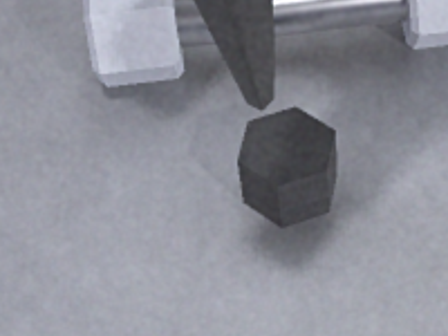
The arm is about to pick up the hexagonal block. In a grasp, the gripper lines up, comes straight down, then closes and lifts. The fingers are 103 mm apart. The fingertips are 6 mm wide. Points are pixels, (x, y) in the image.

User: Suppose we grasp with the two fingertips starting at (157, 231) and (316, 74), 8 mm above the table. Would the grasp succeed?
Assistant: No.
